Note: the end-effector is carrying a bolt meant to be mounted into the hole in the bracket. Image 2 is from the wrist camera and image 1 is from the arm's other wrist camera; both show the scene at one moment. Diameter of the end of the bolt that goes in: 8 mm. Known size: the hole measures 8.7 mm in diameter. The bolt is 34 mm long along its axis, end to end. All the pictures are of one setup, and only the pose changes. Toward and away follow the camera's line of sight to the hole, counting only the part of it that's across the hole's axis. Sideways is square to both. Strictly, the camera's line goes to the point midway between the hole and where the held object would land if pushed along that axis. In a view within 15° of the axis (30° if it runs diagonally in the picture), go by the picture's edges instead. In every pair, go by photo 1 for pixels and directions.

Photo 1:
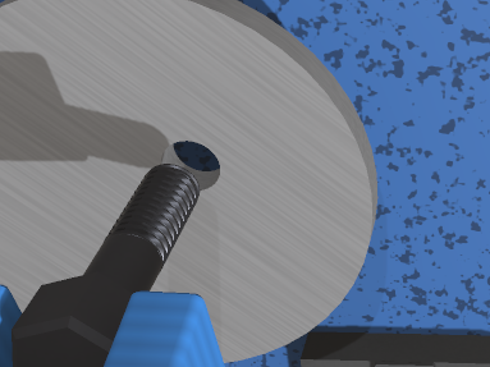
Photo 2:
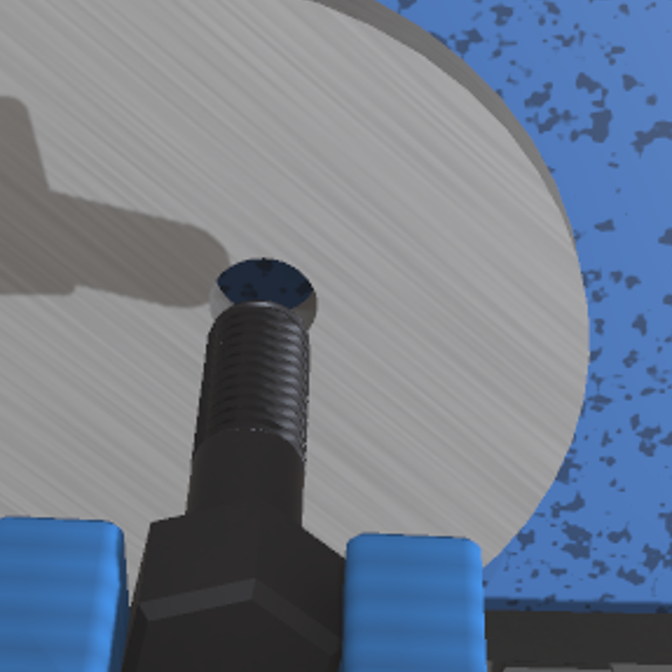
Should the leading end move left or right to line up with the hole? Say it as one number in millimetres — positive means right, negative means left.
0.8

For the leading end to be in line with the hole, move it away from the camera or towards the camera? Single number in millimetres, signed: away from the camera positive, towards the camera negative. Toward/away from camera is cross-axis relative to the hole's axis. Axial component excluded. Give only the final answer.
1.3

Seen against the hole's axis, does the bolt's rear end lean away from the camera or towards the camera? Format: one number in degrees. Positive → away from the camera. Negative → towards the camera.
0.8
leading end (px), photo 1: (172, 185)
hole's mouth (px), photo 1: (190, 166)

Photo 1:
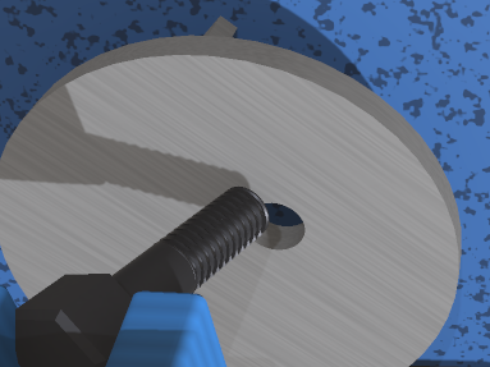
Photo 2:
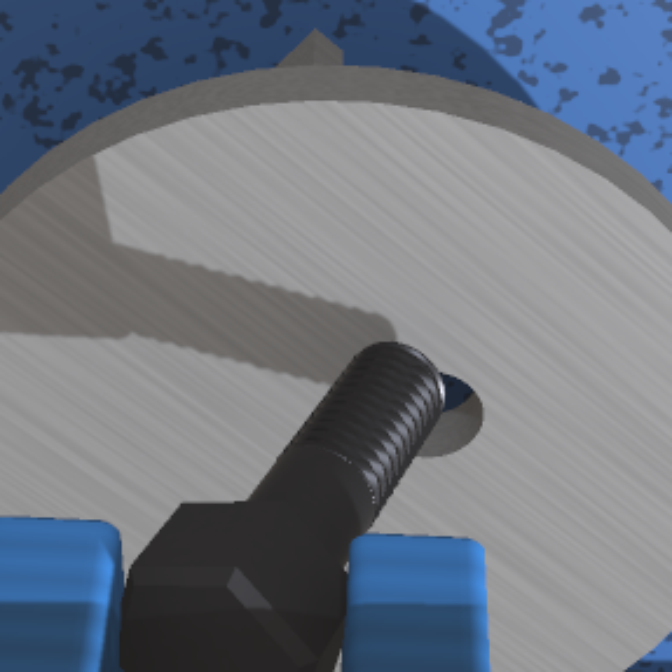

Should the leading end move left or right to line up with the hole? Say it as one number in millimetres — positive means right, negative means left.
4.4

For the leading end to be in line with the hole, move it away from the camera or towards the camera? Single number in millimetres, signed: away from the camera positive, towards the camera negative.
3.8
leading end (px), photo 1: (246, 210)
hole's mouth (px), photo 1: (274, 226)

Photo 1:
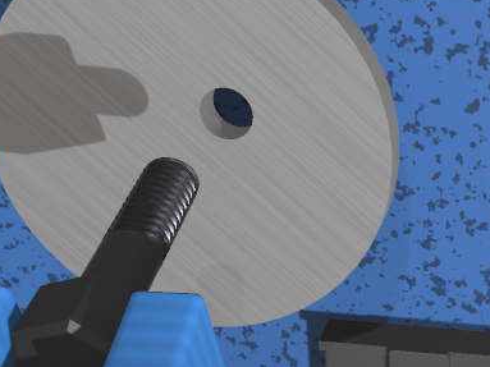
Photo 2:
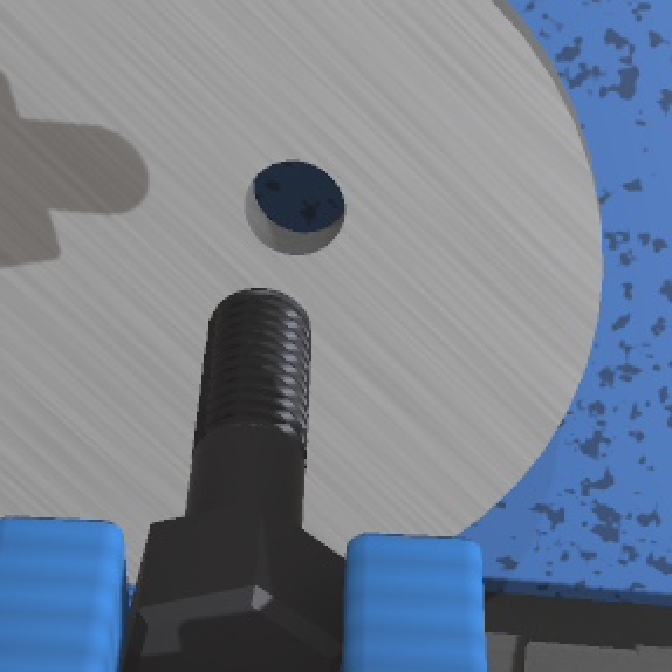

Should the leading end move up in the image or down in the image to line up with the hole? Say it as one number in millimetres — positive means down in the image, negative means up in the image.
-1.5

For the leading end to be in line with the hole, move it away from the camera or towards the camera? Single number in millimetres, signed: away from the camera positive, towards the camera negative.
-1.6
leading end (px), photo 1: (172, 178)
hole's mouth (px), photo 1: (226, 113)

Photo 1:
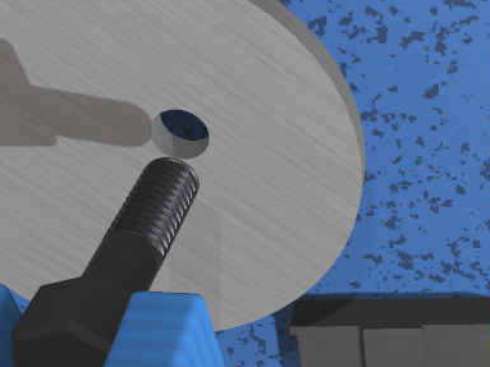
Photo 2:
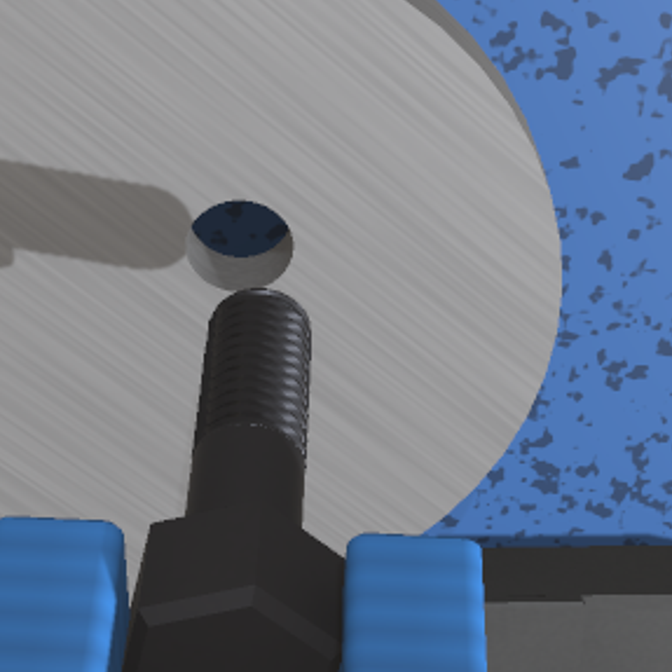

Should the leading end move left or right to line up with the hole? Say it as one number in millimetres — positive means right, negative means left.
-1.8

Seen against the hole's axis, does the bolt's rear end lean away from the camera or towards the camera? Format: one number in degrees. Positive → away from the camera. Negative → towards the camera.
3.7
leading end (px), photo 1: (172, 178)
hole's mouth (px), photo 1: (179, 134)

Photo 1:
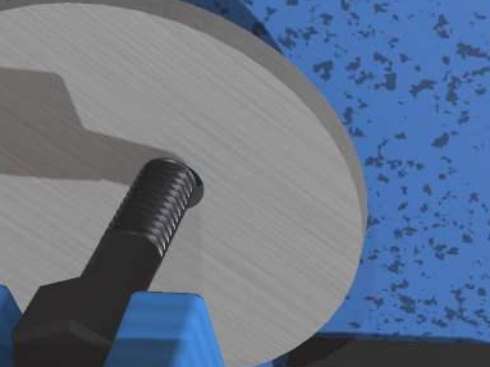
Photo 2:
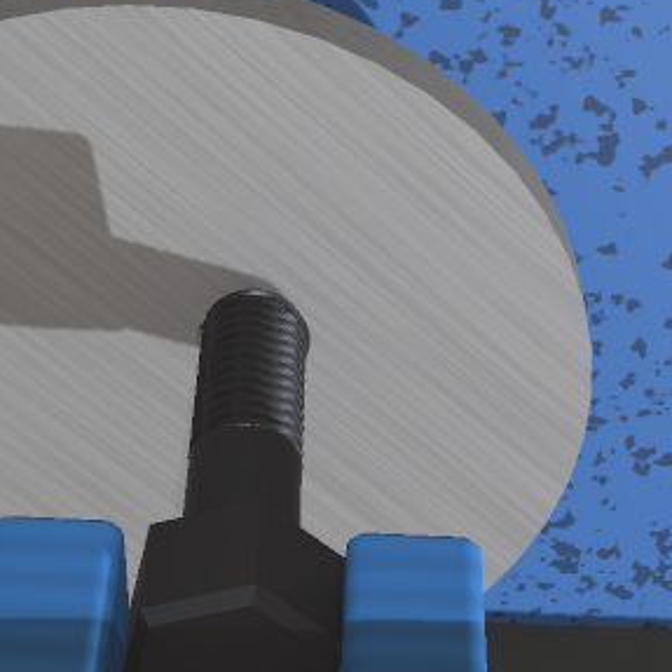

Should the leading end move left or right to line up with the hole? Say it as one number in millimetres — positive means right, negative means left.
0.9

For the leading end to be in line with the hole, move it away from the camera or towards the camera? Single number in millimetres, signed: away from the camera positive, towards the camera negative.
1.7

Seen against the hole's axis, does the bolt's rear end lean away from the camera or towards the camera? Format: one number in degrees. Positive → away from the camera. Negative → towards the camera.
-0.3
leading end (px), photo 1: (168, 179)
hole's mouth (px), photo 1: (172, 185)

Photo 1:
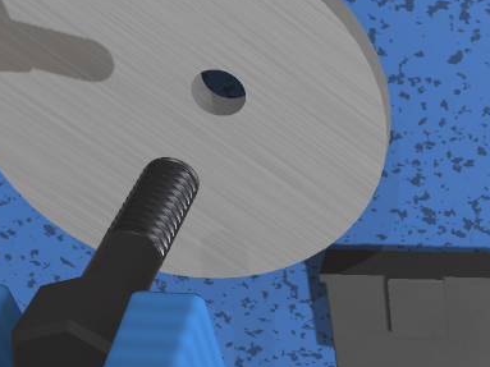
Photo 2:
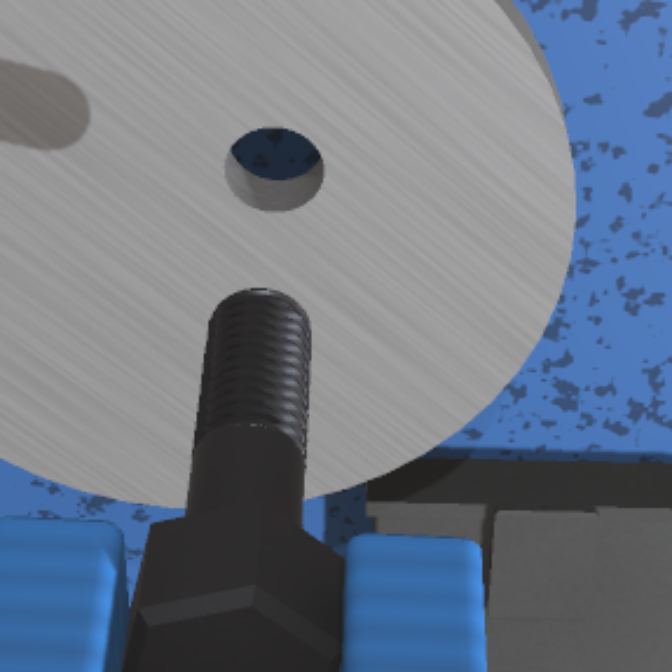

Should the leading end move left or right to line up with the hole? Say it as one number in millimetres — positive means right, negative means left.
0.0

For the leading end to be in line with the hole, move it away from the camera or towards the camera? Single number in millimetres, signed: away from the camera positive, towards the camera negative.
0.0

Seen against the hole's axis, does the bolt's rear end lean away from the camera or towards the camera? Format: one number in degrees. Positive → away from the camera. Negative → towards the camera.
0.0
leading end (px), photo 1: (172, 178)
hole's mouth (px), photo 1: (218, 93)
